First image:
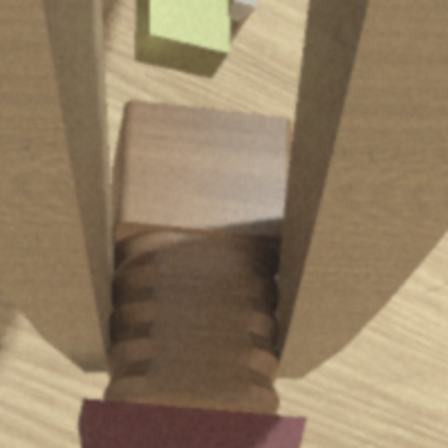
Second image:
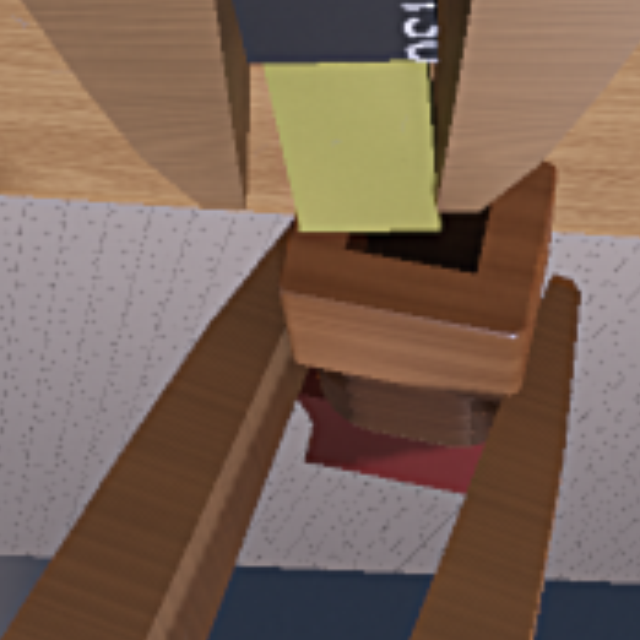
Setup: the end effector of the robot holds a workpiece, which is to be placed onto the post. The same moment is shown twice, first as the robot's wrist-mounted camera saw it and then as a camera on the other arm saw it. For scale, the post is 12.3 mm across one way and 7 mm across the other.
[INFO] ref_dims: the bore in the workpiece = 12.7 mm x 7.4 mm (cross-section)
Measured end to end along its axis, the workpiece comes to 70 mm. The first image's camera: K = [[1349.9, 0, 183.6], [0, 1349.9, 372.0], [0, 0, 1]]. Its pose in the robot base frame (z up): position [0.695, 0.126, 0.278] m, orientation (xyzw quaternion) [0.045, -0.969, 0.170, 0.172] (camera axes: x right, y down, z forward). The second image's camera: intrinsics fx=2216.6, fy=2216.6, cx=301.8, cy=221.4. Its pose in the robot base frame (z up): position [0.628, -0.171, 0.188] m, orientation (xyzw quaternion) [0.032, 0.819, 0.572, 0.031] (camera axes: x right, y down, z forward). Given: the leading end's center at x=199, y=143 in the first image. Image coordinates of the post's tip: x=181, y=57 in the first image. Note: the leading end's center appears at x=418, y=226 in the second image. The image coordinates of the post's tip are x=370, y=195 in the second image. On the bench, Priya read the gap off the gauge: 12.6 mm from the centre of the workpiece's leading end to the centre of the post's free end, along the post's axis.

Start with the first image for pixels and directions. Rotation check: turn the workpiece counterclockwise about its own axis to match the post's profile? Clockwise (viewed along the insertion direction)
No
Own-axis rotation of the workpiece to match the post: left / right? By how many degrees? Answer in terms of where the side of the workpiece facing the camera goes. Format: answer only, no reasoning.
Right, 12°
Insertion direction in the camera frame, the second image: [-0.09, -0.39, -0.91]
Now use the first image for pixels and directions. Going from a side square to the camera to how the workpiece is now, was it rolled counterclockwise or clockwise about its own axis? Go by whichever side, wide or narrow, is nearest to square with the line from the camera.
Clockwise
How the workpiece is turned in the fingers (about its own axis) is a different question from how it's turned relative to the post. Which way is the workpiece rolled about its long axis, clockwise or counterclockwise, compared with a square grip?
Clockwise
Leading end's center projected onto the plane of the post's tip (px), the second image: x=412, y=171
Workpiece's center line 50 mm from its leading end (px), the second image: x=425, y=396
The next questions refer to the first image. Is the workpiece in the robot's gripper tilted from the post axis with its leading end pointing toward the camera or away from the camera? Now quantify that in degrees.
0°
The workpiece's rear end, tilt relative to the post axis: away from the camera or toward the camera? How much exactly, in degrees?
0°
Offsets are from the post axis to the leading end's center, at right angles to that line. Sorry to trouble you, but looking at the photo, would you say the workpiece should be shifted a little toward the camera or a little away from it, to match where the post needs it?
toward
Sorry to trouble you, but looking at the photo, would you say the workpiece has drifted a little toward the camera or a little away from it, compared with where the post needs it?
away
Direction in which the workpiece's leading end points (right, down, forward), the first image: [0.03, -0.92, 0.40]
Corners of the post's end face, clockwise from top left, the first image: x=149, y=33, x=229, y=52, x=211, y=79, x=134, y=61
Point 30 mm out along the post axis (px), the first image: x=179, y=236
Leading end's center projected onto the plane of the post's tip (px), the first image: x=200, y=71
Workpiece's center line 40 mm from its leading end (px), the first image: x=191, y=397
